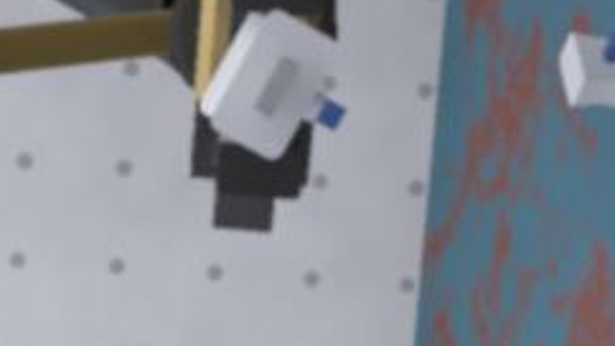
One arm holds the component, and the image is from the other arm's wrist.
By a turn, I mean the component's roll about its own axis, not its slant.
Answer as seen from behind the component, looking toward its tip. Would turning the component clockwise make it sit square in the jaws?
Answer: yes
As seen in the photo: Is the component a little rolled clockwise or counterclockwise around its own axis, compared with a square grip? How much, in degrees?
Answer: clockwise, 24°
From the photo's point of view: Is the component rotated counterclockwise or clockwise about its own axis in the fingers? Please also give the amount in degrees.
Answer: clockwise, 24°
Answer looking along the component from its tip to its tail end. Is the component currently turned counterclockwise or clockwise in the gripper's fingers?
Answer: clockwise
